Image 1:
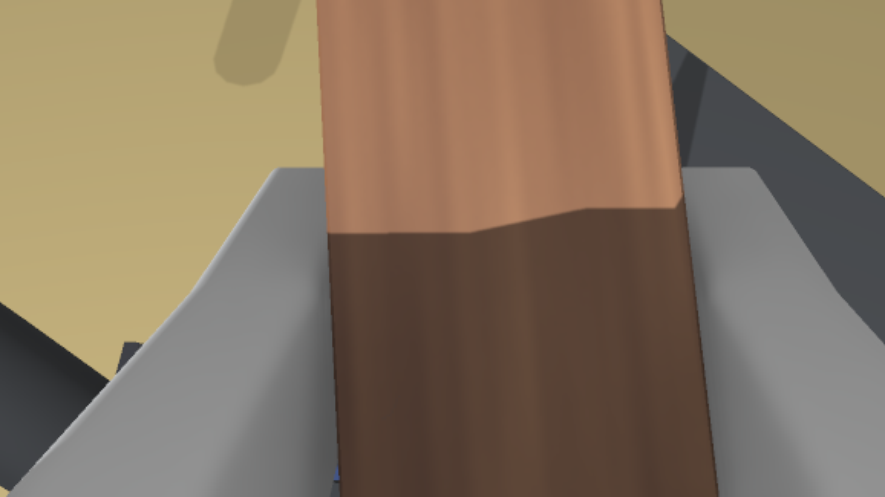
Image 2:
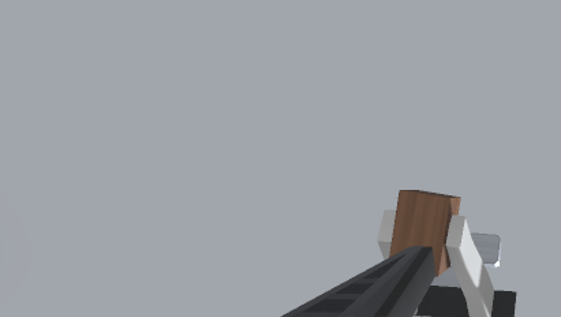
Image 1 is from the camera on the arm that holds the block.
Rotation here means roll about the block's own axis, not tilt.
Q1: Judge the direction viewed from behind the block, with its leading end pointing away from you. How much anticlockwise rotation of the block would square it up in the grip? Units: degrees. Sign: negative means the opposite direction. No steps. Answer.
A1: -4.6
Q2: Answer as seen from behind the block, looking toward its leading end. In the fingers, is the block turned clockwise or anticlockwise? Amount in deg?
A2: 4.6 deg anticlockwise
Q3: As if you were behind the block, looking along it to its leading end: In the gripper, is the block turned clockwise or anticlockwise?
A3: anticlockwise
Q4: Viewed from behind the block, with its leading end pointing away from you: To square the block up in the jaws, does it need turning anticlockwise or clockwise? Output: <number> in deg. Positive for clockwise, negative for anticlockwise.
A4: 4.6
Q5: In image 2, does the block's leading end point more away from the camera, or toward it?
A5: toward
